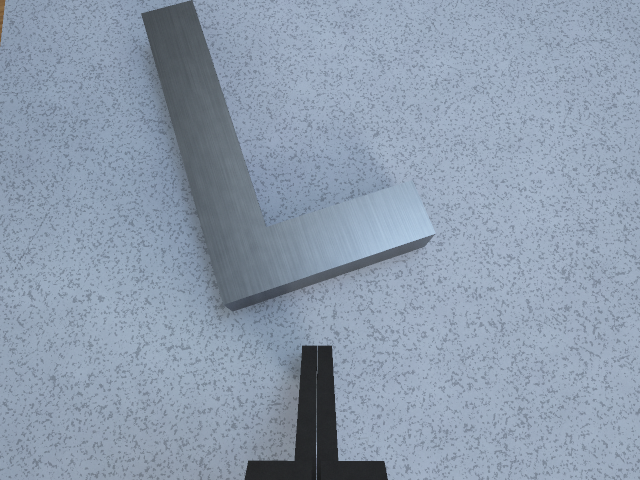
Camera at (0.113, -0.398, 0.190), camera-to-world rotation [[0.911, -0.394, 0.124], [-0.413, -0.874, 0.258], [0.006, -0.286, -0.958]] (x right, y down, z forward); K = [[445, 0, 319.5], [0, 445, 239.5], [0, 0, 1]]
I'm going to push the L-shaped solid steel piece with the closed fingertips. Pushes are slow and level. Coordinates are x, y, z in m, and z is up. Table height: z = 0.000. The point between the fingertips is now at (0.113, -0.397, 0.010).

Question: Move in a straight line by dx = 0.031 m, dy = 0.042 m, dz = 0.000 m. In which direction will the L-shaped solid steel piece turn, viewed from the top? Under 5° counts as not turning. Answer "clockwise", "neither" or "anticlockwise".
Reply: anticlockwise

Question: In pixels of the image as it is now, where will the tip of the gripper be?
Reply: (342, 244)

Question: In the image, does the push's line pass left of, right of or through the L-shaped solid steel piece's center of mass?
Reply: Right of it
